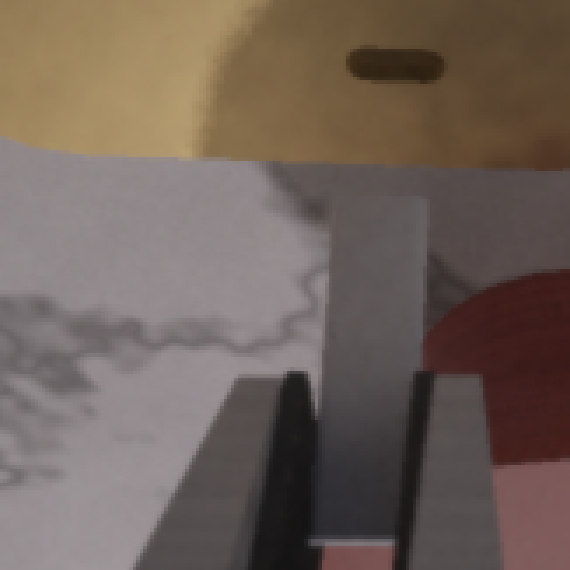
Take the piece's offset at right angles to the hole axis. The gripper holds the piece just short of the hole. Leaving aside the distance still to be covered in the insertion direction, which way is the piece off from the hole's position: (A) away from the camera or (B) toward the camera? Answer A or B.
A

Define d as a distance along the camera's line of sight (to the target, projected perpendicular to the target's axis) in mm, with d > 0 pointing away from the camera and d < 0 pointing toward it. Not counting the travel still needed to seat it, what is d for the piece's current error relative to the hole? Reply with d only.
3.2

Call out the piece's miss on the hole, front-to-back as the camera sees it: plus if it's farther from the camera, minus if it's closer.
+3.2 mm

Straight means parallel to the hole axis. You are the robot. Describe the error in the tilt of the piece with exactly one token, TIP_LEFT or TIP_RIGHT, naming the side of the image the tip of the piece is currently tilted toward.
TIP_LEFT

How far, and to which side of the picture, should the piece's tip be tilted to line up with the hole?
5° to the right

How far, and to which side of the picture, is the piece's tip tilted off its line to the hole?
5° to the left

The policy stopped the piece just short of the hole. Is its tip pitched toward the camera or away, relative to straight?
Its tip is pitched toward the camera.
